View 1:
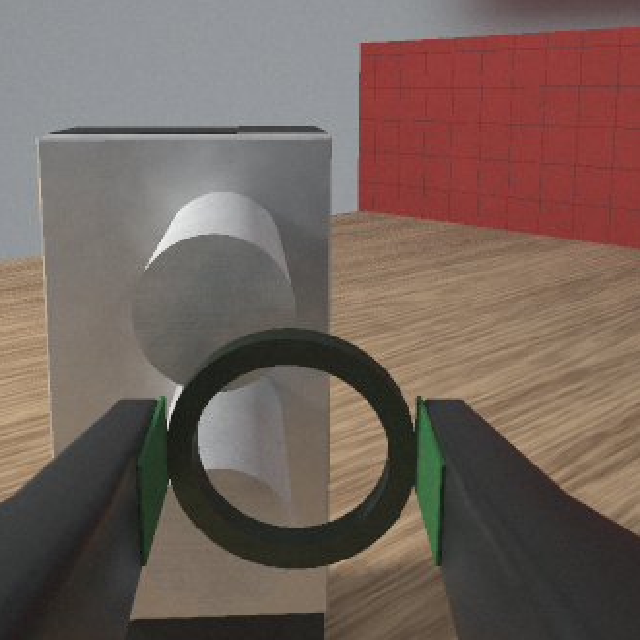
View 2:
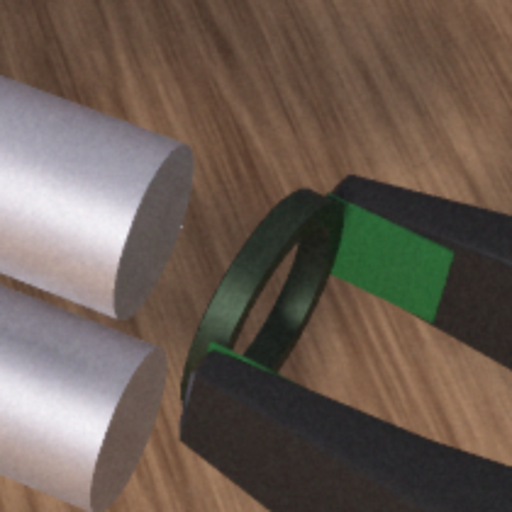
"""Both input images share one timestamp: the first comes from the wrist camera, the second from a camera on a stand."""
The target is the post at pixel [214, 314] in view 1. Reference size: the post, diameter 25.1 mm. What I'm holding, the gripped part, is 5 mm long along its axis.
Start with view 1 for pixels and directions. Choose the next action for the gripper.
Tilt the gripped part's tail end 7 degrees right and 4 degrees toward the camera, pivoting on its leading end. Move the gripped part 11.2 mm left and 16.6 mm toward the camera. Then push it straight on.
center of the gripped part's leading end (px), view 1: [292, 442]
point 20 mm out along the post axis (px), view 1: [208, 353]
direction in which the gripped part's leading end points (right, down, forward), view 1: [0.07, -0.23, 0.97]
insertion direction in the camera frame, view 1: [-0.05, -0.16, 0.99]
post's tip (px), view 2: [154, 232]
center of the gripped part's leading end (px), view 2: [248, 300]
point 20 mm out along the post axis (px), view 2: [292, 285]
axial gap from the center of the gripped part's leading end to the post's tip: 10.7 mm
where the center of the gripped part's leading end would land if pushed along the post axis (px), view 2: [177, 272]
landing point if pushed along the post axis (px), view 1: [288, 414]
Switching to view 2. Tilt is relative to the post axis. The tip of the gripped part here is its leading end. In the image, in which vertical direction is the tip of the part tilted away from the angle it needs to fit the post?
Up
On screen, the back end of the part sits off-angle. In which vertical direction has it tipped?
Down
